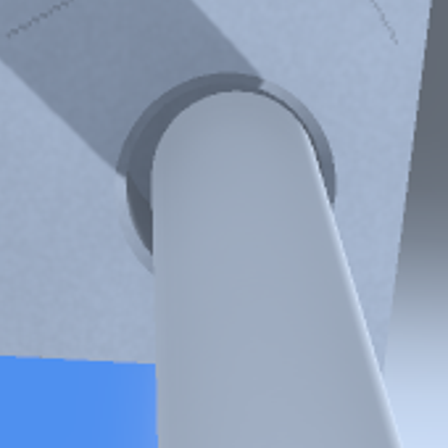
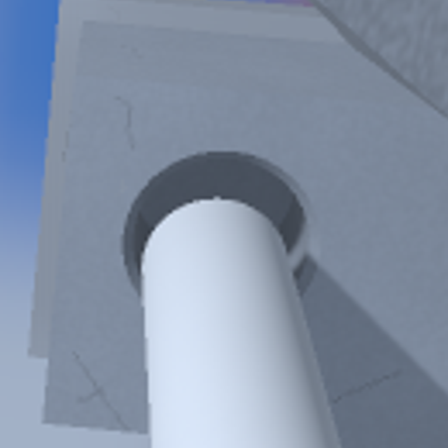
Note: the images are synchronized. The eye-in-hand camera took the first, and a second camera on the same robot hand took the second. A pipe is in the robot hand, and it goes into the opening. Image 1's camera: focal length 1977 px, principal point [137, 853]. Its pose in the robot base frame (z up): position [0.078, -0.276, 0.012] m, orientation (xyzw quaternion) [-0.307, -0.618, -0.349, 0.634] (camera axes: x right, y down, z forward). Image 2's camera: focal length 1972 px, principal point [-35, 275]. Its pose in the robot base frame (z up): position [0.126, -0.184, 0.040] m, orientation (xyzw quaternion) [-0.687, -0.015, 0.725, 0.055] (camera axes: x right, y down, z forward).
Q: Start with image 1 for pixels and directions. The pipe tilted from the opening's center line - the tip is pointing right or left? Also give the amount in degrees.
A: 1° right
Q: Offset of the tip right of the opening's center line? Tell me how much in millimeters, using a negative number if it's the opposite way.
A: 0.6
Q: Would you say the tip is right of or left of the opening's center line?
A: right
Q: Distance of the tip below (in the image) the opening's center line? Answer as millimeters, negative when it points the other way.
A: -1.6
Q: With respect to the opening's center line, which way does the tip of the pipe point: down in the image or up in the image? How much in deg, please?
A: 1° up
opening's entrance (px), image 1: [225, 189]
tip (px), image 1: [234, 177]
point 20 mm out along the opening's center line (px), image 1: [239, 250]
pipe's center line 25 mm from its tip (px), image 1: [247, 264]
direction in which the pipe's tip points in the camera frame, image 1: [0.00, -0.55, 0.84]
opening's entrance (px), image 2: [221, 245]
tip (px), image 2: [214, 268]
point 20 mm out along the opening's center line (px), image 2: [228, 319]
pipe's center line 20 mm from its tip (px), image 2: [226, 340]
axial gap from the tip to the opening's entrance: 2.4 mm
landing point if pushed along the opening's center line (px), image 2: [214, 260]
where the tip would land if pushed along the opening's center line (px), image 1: [232, 171]
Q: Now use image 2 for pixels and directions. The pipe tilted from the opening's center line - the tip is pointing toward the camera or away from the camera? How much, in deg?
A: 1° away
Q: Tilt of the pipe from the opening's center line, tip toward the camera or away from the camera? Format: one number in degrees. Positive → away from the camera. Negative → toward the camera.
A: 1
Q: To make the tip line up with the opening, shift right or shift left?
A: right
